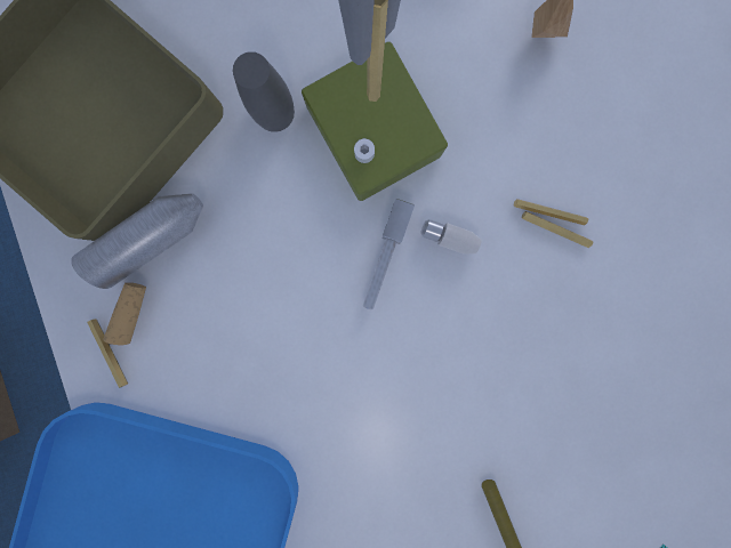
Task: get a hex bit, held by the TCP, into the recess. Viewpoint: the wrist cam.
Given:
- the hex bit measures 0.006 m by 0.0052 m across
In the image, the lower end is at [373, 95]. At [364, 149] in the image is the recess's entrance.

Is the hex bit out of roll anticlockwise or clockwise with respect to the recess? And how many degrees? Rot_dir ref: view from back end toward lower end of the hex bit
Unclear from this view: somewhere between 13° anticlockwise and 41° anticlockwise. I'd look again from closer, or from another side.
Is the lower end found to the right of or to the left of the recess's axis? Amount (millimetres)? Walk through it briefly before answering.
Lower end at [373, 95], recess at [364, 149]
Gap along the axis ≈ 59.0 mm
Pushed straight in, it lands at [371, 147]
Its miss has a component of 6.7 px to the right
Scale that way ≈ 1.59 px/mm
Offset = 6.7 / 1.59 = 4.2 mm
Answer: right, 4.2 mm
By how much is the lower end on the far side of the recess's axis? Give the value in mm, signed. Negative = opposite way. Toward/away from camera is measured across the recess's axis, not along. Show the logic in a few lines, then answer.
Lower end at [373, 95], recess at [364, 149]
Gap along the axis ≈ 59.0 mm
Pushed straight in, it lands at [371, 147]
Its miss has a component of 1.6 px further from the camera
Scale that way ≈ 1.58 px/mm
Offset = 1.6 / 1.58 = 1.0 mm
Answer: 1.0
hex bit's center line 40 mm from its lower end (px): [376, 27]
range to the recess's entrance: 21.8 cm
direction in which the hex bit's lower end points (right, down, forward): [0.00, 0.00, 1.00]
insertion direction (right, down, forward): [0.00, 0.00, 1.00]
